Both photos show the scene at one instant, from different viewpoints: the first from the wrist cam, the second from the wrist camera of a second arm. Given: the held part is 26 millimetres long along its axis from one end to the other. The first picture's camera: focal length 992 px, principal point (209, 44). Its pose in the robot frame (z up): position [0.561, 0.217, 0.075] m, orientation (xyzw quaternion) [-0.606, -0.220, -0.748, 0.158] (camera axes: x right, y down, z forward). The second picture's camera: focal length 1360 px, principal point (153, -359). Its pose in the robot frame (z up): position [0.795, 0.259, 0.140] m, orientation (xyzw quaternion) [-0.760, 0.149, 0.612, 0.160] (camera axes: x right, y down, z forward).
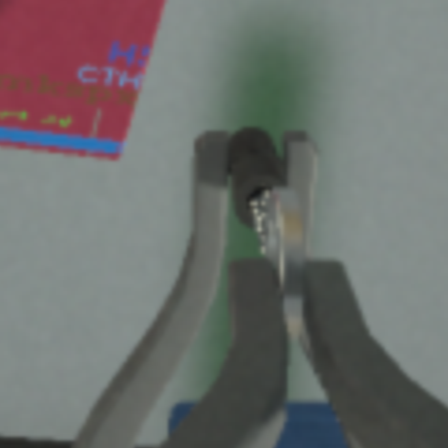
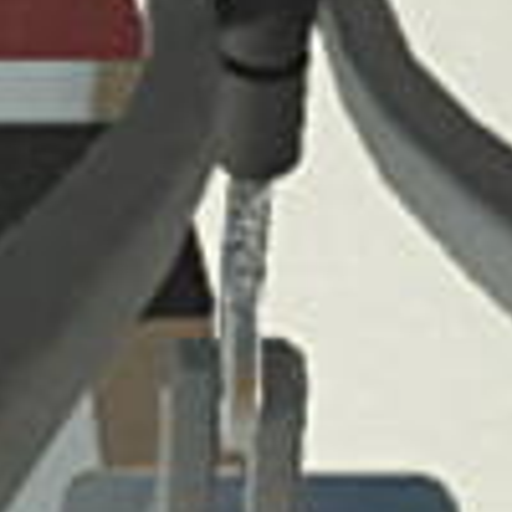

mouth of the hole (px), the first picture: (262, 203)
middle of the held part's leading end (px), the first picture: (266, 205)
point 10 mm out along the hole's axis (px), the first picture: (269, 232)
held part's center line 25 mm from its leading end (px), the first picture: (290, 291)
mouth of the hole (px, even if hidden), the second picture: (254, 146)
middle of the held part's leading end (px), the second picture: (250, 182)
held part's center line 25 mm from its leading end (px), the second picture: (232, 398)
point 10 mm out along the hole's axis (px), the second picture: (248, 241)
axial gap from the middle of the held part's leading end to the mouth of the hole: 5 mm
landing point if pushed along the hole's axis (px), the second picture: (253, 131)
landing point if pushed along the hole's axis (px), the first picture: (262, 191)
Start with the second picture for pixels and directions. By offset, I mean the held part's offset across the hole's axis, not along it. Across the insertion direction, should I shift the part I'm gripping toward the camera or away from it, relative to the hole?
I should shift it toward the camera.
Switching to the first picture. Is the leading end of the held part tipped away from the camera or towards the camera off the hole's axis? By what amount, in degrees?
0°
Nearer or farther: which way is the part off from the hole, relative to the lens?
Nearer
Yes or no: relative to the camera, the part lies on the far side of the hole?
No
